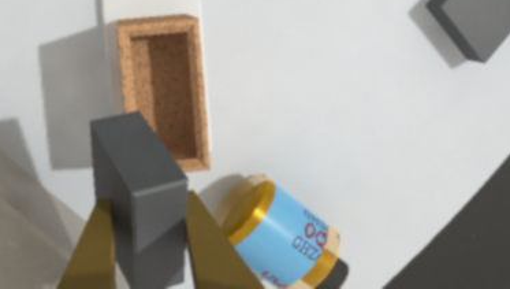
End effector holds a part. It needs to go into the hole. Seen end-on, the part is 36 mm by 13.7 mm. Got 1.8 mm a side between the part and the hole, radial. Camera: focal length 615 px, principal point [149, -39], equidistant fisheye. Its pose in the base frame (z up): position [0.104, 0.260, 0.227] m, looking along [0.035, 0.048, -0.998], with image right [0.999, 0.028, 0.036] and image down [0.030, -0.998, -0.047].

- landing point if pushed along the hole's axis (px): [116, 153]
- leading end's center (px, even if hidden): [115, 167]
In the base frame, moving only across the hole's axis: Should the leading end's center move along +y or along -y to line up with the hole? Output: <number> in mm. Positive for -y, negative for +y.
-16.9
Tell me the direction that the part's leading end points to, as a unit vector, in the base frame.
[-0.35, 0.33, -0.88]
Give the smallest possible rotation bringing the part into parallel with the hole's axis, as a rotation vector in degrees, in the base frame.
[-20, -21, 0]
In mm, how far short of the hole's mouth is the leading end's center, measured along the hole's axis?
Can't tell exactly when looking along the axis: roughly 9 to 29 mm. A look from the side would settle it.
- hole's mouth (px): [164, 100]
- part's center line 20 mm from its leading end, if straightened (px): [114, 190]
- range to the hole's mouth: 18.5 cm
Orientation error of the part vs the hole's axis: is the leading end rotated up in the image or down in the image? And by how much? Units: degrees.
19.9 degrees up
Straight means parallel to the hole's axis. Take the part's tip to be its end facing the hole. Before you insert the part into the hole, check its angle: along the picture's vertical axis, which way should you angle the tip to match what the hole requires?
Down
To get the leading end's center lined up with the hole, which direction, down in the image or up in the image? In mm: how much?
16.5 mm up
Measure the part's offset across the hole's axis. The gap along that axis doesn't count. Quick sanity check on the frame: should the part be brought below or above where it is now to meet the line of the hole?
Above
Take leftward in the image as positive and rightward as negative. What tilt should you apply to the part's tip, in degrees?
-19.9°
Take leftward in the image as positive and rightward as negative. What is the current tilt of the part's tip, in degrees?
19.9°
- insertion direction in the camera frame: [-0.04, 0.05, 1.00]
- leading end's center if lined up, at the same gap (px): [167, 110]
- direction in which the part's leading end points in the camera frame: [-0.37, -0.30, 0.88]
